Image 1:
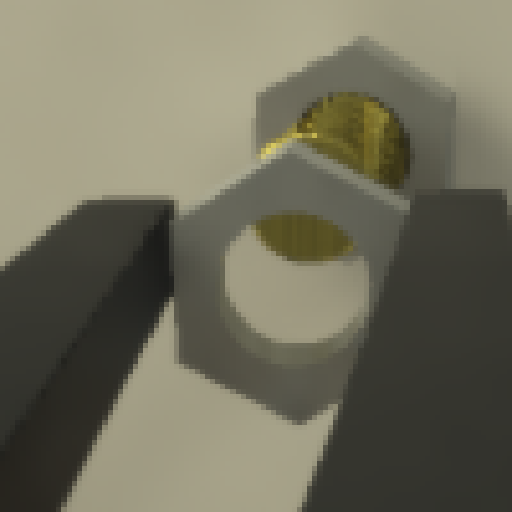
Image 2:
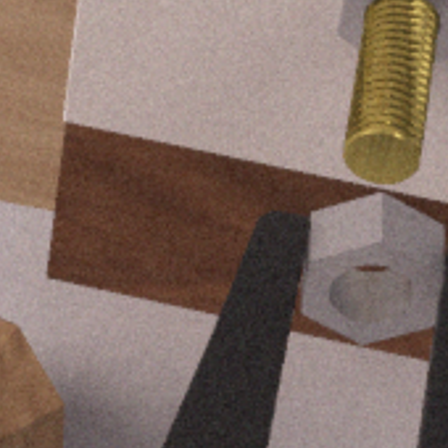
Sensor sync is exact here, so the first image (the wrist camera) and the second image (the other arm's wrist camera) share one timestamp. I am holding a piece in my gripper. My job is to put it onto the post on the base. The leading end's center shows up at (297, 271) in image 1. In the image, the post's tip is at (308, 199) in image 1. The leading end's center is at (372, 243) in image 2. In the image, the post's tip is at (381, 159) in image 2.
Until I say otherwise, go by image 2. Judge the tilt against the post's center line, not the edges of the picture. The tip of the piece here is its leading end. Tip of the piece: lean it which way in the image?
Right
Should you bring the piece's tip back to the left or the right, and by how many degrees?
The right, 6°
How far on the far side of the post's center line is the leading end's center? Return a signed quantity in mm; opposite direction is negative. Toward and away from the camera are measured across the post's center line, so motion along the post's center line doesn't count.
3.4
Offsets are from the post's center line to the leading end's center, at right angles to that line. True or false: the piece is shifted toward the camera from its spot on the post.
False
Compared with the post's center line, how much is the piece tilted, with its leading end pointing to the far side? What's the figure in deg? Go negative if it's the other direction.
1
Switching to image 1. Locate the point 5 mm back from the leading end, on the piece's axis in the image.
(295, 281)
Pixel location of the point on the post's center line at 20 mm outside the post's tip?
(270, 243)
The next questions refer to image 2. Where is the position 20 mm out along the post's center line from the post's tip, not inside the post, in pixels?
(363, 276)
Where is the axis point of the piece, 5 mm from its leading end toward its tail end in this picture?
(372, 273)
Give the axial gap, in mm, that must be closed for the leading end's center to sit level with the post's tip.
11.3 mm
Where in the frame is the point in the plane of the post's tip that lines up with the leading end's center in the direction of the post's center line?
(382, 178)
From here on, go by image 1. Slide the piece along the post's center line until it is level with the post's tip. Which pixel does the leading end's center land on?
(318, 245)
